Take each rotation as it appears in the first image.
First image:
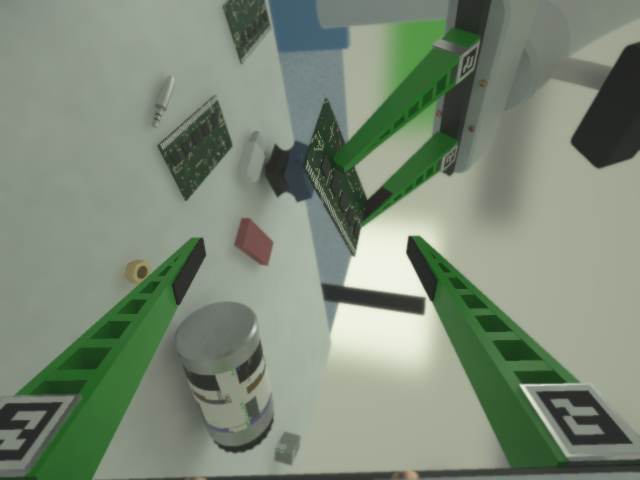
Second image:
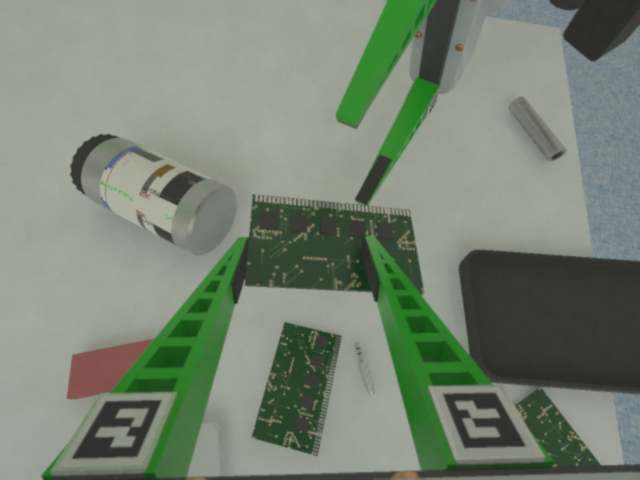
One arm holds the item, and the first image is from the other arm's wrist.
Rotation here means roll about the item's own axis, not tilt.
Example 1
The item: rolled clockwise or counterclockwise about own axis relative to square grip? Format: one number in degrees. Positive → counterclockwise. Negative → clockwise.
+10.4
